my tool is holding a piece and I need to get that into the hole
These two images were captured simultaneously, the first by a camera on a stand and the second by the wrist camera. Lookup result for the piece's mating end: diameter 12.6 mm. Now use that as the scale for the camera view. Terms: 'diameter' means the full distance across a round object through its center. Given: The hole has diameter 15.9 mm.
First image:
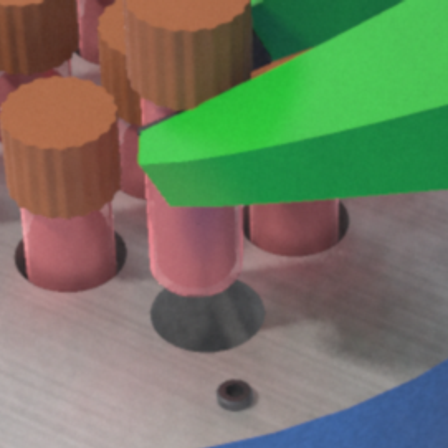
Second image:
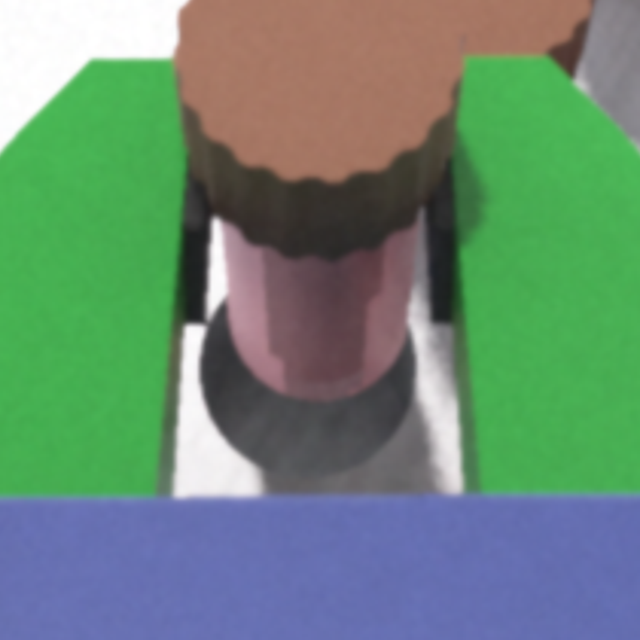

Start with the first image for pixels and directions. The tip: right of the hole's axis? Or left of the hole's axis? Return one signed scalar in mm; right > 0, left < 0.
-1
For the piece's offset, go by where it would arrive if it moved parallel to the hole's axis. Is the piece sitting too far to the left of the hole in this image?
Yes
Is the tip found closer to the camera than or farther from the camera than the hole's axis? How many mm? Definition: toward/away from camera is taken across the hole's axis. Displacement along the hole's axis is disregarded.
1 mm farther
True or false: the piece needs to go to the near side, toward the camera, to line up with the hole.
True
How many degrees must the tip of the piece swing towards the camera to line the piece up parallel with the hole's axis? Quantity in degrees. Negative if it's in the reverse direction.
0
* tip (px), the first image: (196, 268)
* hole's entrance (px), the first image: (207, 312)
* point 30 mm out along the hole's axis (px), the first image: (202, 141)
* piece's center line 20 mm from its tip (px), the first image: (192, 153)
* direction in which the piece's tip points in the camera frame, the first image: [-0.02, 0.68, 0.73]
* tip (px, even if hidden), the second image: (319, 312)
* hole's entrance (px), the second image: (307, 364)
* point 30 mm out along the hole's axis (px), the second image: (306, 214)
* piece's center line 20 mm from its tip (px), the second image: (319, 209)
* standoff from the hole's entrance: 7 mm
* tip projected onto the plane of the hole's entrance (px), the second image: (319, 346)
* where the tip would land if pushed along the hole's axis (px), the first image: (198, 308)
